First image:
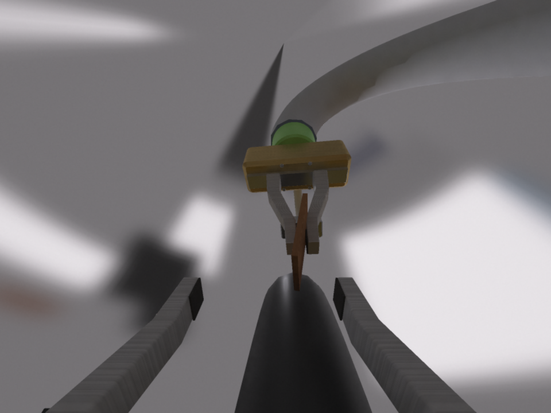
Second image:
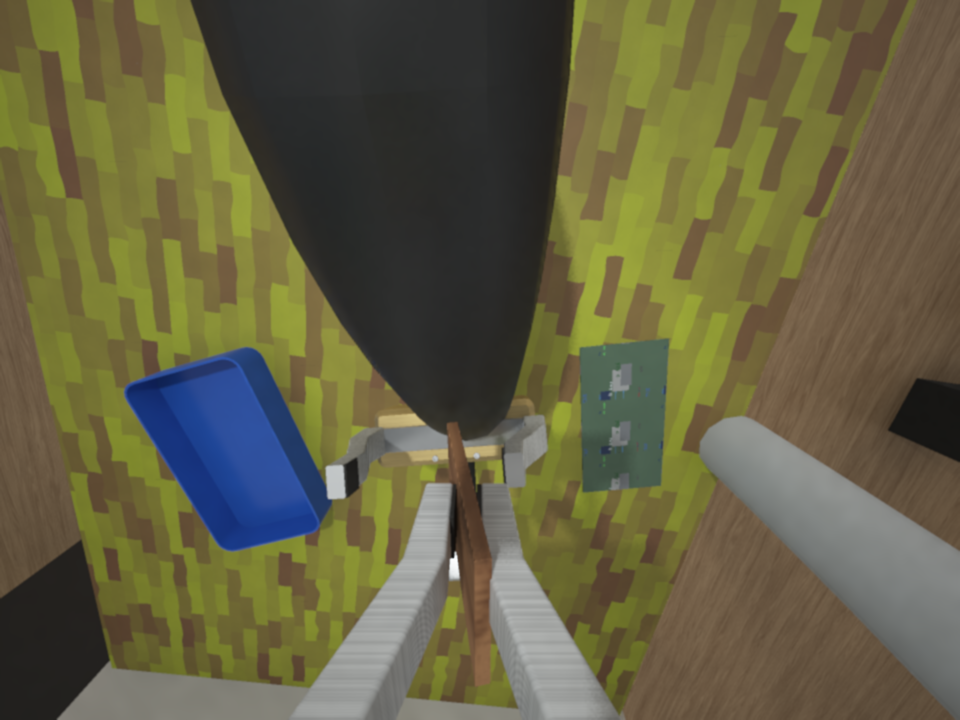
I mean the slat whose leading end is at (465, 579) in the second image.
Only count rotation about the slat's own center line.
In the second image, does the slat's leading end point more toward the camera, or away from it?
Away

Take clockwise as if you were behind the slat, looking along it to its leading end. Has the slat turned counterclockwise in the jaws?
Yes

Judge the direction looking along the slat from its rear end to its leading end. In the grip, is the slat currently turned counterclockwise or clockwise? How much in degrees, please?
11° counterclockwise
